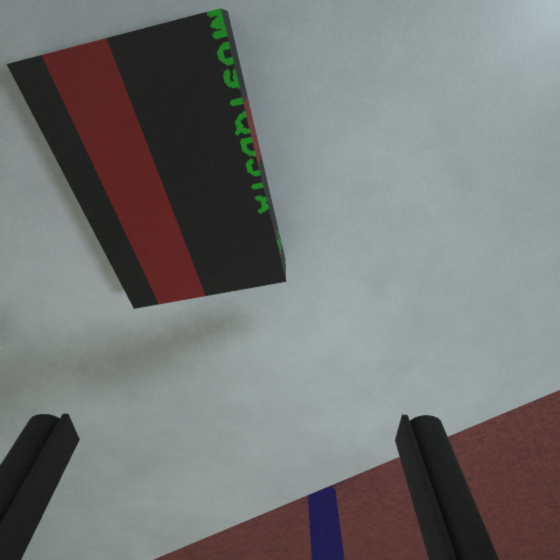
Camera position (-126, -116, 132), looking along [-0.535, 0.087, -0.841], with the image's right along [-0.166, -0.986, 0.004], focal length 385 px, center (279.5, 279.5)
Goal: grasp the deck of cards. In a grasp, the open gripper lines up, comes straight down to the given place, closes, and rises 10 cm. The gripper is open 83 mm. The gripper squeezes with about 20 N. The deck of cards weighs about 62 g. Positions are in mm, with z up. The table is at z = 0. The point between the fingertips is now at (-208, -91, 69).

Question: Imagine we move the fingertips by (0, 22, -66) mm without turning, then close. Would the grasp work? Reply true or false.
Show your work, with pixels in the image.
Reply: Open fingertips: (96, 291) and (301, 292)
Their height above the table: 3 mm
Way in: clear.
The fingers overlap it by 14 mm from their tips.
They meet a corner or a slope.
That's too steep for friction to hold.
Answer: false

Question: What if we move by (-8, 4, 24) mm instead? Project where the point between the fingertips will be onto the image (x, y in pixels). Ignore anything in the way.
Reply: (214, 547)

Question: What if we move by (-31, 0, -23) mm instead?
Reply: (263, 425)
